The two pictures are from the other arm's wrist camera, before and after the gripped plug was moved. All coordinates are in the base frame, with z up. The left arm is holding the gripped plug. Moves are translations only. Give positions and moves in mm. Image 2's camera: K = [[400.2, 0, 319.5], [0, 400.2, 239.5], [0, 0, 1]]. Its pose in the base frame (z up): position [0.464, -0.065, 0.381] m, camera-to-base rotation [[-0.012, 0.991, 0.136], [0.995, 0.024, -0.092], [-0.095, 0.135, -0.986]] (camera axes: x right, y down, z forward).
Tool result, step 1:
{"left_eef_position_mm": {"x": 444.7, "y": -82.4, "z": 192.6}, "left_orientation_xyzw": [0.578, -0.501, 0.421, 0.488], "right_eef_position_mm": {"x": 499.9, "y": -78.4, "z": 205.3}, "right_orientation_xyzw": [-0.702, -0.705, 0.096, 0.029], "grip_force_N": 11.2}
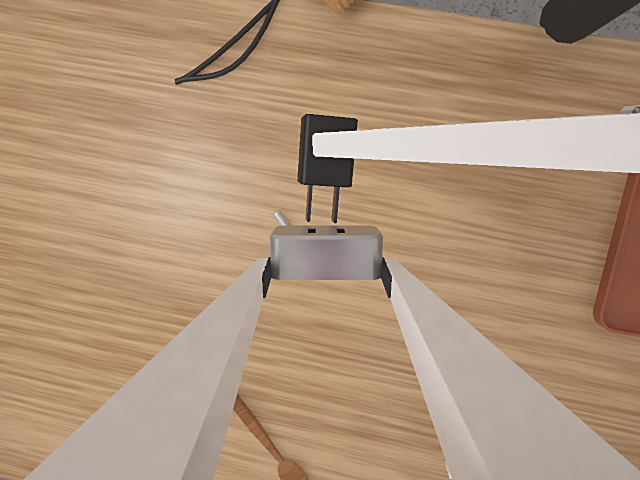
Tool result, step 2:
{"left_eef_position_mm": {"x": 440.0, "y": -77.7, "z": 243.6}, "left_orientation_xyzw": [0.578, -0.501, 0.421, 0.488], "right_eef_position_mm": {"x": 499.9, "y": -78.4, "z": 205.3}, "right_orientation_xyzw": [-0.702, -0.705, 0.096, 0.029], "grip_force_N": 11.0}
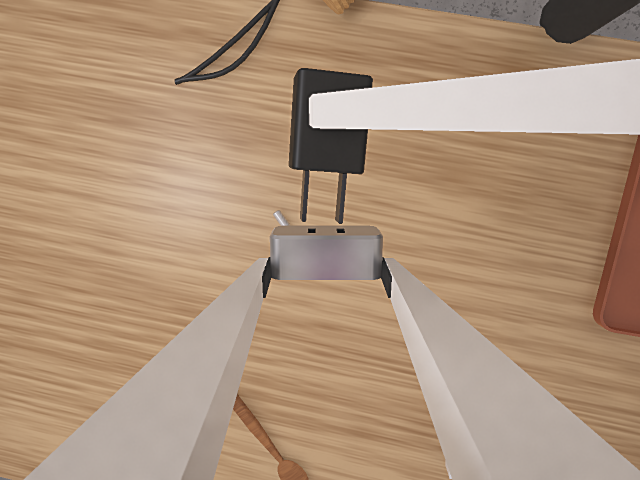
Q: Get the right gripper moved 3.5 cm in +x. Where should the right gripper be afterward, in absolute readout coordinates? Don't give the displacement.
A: {"x": 534.9, "y": -78.4, "z": 205.3}
